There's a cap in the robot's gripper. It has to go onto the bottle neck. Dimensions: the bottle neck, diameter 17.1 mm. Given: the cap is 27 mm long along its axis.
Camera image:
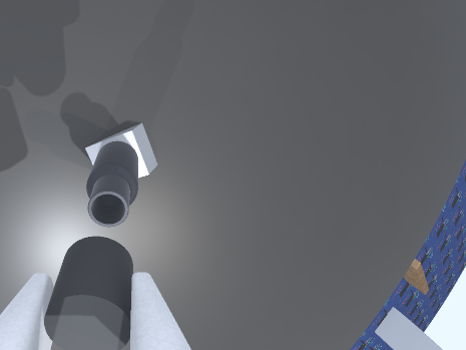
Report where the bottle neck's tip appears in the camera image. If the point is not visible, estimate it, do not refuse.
x=108, y=209
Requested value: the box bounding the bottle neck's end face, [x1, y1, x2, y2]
[87, 190, 128, 227]
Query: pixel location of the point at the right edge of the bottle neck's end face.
x=128, y=213
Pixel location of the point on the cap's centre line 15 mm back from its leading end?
x=92, y=297
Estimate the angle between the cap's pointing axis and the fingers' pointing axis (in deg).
4
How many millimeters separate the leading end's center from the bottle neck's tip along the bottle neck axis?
40.3 mm
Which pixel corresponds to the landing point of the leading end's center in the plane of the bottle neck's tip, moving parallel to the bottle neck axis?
x=108, y=207
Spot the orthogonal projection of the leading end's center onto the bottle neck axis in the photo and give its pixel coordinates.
x=97, y=268
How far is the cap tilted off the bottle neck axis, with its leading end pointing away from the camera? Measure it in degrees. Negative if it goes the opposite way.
+2
